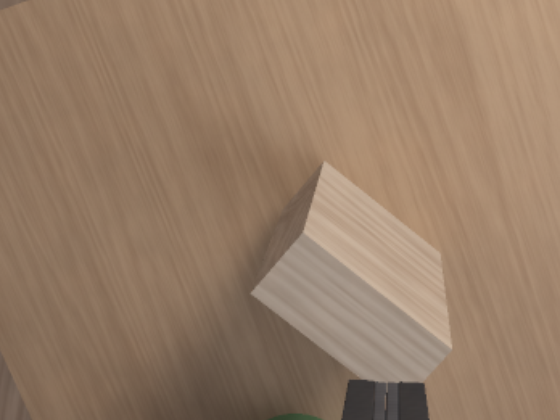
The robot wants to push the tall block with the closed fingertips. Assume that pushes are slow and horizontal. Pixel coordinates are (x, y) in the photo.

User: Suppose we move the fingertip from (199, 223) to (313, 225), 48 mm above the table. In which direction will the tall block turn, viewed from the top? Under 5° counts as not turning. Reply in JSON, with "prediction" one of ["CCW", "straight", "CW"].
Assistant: {"prediction": "CW"}
